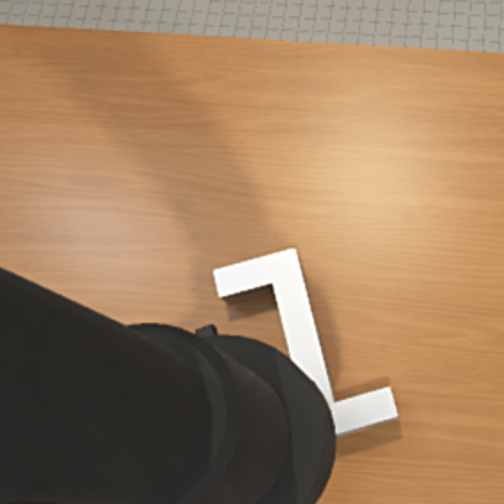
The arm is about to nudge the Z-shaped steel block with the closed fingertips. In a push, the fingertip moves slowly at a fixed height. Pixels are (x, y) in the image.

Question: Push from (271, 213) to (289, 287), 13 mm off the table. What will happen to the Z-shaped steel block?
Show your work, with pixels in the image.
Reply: In the image, it goes mostly down.
The center of mass is at (305, 344).
The push's line passes through the center of mass.
Pushing down, through the center of mass, slides it with almost no turn.
Answer: It slides along with almost no turn.
